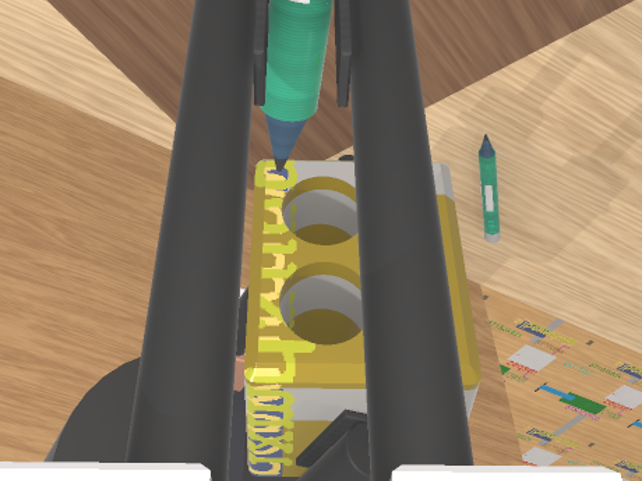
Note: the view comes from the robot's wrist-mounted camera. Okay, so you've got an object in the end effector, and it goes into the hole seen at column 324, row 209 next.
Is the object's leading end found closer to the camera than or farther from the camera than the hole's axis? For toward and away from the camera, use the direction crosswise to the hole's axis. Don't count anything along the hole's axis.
Closer

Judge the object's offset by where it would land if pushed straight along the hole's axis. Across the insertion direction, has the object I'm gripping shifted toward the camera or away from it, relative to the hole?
It has shifted toward the camera.

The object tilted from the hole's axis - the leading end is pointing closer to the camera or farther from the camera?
Closer

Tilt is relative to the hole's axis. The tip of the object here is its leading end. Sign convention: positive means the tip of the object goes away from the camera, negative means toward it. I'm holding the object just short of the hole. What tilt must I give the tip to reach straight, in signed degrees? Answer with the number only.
10

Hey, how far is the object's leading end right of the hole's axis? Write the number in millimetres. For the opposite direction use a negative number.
-8.7

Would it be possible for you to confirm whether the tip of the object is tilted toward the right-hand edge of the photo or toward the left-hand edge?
It is tilted toward the left-hand edge.

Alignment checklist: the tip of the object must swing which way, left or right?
right
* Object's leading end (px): [279, 169]
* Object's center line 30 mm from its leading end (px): [298, 24]
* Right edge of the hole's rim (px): [366, 211]
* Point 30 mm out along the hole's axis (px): [330, 105]
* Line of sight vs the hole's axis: 38 degrees
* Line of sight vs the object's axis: 50 degrees
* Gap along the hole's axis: 23.0 mm
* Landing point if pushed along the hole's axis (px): [278, 247]
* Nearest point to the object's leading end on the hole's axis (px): [328, 132]
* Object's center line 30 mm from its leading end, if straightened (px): [280, 43]
